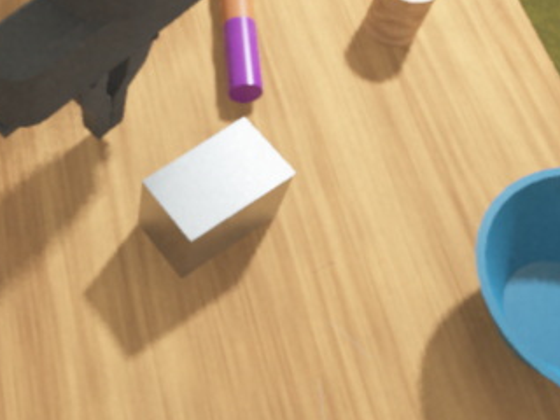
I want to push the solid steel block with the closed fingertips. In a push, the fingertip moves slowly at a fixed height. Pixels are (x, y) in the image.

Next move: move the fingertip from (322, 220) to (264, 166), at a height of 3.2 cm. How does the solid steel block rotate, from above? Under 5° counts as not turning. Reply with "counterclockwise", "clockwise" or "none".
counterclockwise
